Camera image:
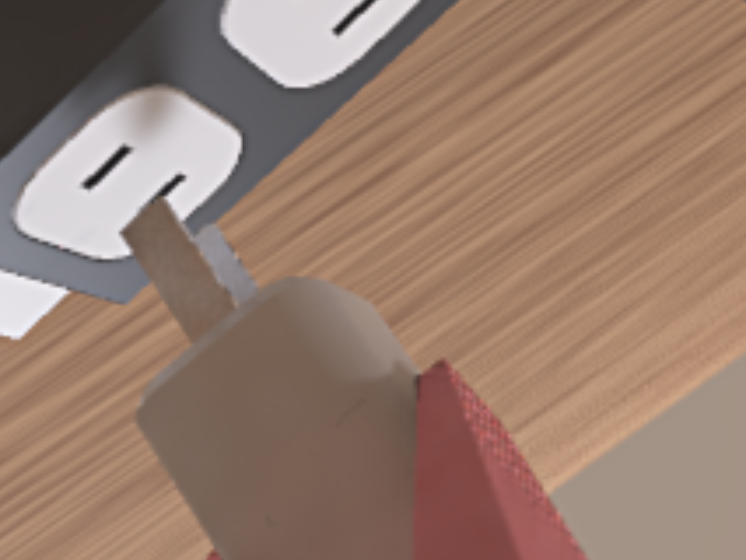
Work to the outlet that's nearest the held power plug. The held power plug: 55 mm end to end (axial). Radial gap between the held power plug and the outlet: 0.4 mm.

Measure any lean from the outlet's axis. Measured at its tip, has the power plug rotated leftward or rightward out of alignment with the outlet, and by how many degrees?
Rightward, 2°
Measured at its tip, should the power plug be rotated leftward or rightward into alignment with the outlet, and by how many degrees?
Leftward, 2°
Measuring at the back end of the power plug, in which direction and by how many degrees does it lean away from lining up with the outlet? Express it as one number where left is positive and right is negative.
+2°
